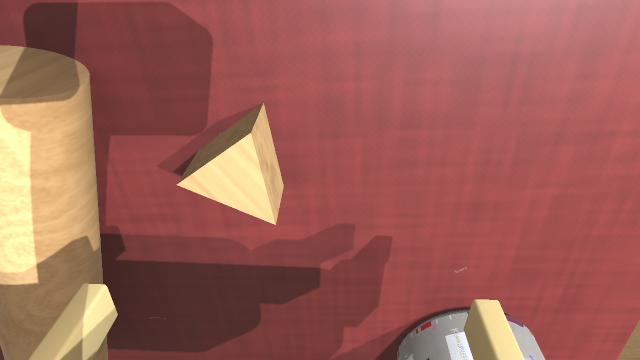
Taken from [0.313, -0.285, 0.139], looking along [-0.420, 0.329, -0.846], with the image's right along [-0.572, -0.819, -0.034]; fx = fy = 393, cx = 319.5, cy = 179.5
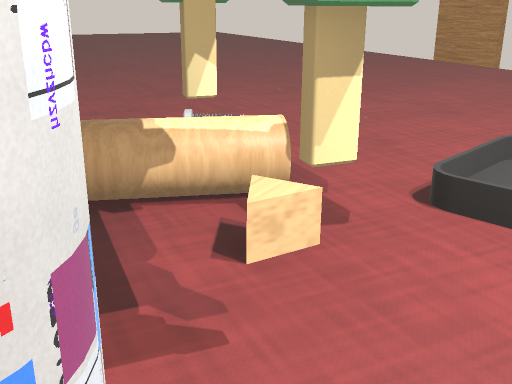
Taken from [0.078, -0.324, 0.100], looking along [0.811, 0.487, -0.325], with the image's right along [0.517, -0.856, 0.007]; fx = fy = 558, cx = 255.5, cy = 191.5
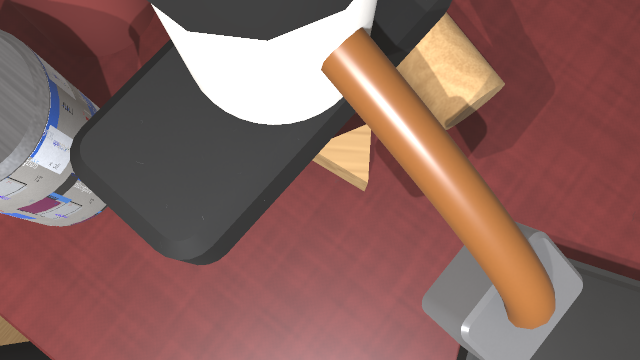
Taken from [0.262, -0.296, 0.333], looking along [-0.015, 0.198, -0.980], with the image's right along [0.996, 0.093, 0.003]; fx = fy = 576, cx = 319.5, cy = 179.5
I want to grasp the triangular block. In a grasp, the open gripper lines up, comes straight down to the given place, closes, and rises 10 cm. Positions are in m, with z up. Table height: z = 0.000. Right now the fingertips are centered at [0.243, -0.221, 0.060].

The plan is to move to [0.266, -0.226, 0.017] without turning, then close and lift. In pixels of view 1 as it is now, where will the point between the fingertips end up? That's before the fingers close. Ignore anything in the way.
[272, 169]

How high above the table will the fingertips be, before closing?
0.017 m

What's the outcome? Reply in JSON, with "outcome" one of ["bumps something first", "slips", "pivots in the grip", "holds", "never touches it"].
{"outcome": "holds"}

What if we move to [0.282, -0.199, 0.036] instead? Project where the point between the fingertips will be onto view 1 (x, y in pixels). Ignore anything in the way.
[169, 202]

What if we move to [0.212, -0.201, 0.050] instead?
[298, 351]

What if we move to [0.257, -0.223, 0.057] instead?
[264, 264]

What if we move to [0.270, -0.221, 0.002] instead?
[261, 147]
